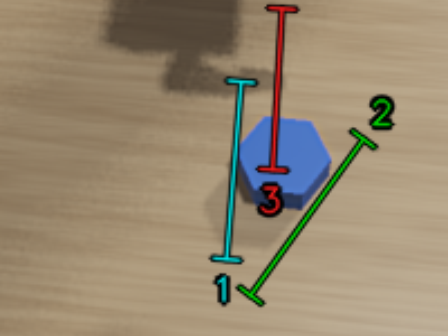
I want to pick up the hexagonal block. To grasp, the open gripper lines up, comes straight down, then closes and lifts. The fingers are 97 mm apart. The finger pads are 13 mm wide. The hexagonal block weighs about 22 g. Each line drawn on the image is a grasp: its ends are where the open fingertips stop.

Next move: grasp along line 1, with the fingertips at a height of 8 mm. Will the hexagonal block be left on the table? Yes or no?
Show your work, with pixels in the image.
Open fingertips: (226, 259) and (241, 81)
Way in: clear.
The fingers overlap it by 10 mm from their tips.
They meet a corner or a slope.
That's too steep for friction to hold.
Answer: Yes
